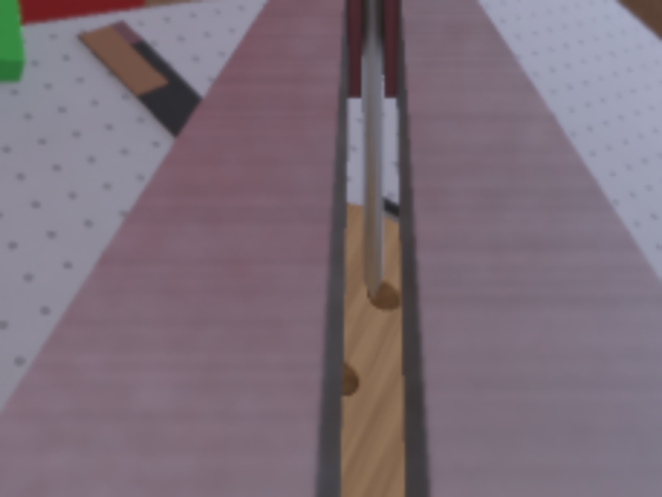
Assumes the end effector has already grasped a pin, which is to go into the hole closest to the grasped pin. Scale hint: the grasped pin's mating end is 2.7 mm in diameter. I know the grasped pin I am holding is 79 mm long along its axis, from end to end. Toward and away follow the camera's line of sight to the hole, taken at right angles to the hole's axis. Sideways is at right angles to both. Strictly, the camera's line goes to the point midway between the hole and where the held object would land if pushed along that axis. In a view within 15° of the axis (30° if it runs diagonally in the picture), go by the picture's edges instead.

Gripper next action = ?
Swing the pin's top 18° right and 9° farther from the camera, pivoting on its tip. Move the pin 1.1 mm right and 3.2 mm farther from the camera. Then slide it straight in.
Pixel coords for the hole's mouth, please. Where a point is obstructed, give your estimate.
(383, 295)
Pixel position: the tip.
(372, 298)
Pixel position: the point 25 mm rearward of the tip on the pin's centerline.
(372, 173)
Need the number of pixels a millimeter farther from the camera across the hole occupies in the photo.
5.0
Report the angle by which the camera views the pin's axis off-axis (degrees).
39
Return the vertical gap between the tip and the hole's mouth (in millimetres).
1.6
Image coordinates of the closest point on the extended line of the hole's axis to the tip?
(387, 288)
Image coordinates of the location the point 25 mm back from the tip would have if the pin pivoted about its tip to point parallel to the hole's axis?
(437, 179)
